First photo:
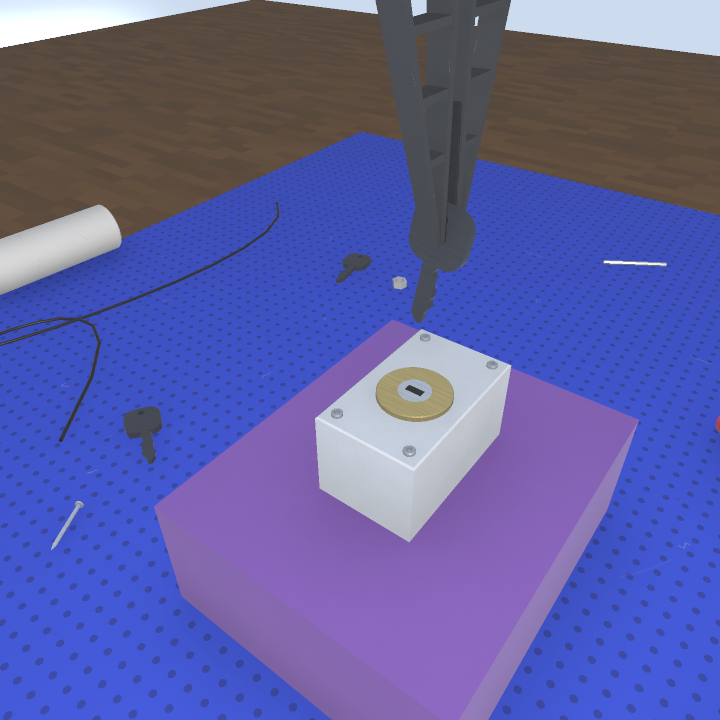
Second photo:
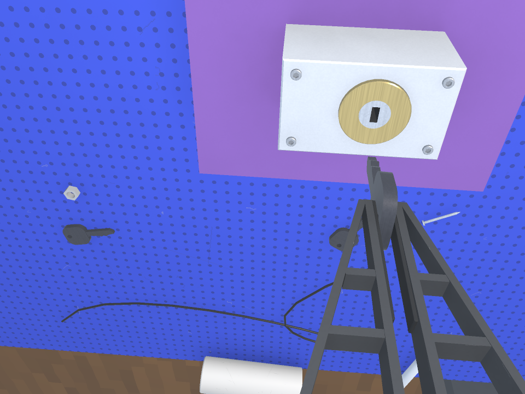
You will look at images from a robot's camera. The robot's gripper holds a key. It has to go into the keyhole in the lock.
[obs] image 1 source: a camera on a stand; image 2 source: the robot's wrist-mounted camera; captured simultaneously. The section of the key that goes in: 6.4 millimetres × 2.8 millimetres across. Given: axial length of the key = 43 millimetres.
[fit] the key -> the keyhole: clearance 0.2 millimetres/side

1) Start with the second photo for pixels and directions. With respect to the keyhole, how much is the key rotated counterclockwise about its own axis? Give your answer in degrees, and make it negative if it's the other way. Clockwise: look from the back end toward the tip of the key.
-1
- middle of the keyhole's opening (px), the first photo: [414, 390]
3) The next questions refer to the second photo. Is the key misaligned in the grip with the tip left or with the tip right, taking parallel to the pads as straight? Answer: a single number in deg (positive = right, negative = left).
3
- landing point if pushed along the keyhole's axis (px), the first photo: [415, 382]
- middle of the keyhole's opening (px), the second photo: [374, 114]
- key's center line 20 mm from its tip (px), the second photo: [377, 187]
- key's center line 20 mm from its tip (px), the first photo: [431, 271]
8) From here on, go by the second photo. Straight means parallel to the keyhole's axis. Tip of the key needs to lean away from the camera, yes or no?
No
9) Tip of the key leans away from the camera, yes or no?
Yes
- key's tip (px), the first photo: [419, 320]
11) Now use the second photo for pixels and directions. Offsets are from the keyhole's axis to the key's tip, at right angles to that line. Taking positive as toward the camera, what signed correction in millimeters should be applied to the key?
+1 mm
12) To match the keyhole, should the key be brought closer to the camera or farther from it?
Closer
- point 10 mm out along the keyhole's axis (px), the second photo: [377, 128]
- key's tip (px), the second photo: [371, 159]
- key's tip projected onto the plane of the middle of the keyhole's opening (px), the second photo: [364, 119]
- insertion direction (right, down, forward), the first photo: [0.01, 0.79, 0.61]
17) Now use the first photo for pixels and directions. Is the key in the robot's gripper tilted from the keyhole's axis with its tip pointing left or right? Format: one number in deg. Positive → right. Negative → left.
-9
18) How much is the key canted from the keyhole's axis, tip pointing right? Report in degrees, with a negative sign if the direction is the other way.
-9
